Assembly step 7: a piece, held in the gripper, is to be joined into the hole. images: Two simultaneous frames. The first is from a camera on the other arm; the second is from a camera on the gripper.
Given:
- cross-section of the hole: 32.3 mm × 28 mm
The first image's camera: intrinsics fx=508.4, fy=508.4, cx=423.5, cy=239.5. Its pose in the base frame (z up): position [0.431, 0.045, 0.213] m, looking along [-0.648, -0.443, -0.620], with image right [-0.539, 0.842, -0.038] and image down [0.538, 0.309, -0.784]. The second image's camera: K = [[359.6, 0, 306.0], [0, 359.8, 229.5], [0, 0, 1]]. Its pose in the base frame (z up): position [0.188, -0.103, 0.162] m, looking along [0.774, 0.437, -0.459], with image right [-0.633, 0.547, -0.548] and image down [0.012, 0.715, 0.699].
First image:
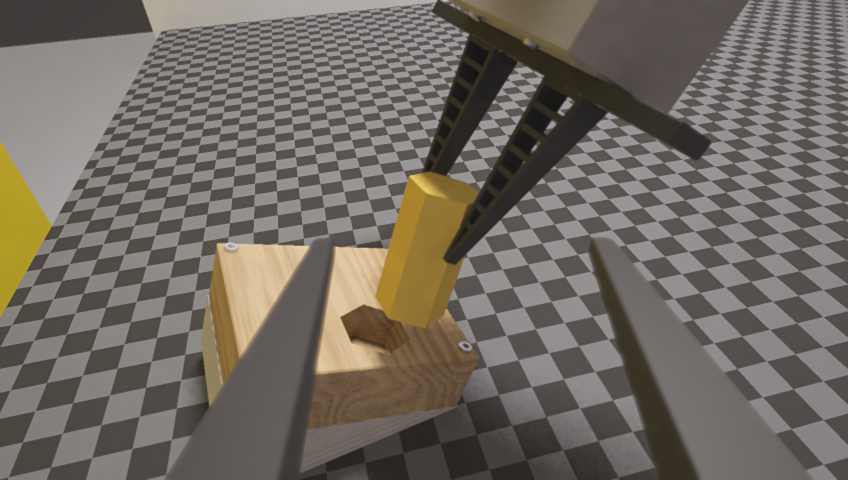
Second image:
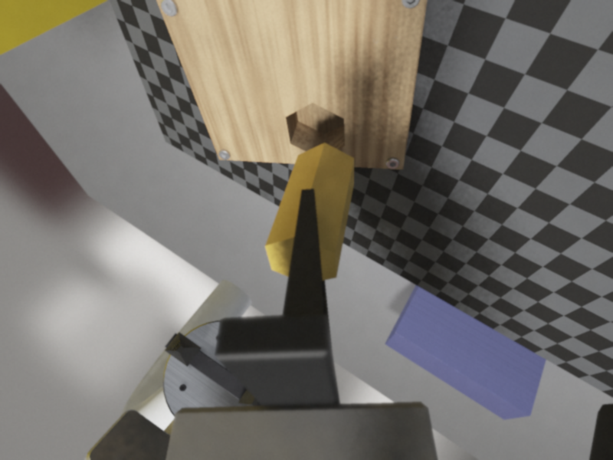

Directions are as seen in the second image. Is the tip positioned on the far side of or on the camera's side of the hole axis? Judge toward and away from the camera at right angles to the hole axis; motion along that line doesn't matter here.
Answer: Far side
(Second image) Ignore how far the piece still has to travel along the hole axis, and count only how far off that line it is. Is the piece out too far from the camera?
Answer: Yes
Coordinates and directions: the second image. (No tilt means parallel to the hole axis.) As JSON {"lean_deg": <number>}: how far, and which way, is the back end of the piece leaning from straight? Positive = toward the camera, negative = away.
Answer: {"lean_deg": 4.1}
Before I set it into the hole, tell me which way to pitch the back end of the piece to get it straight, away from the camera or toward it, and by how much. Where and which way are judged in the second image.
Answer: Away from the camera by 4.1°
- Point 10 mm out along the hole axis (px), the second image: (312, 145)
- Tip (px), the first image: (409, 306)
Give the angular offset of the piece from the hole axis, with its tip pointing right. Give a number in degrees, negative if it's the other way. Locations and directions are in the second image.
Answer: +1.5
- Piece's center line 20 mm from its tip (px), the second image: (318, 199)
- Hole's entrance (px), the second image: (315, 131)
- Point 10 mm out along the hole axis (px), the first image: (381, 310)
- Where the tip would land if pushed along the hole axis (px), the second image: (332, 144)
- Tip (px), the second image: (326, 169)
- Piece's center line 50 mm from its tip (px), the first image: (444, 197)
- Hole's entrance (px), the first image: (375, 328)
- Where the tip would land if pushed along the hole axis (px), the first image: (397, 338)
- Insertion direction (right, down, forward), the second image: [0.19, -0.79, 0.58]
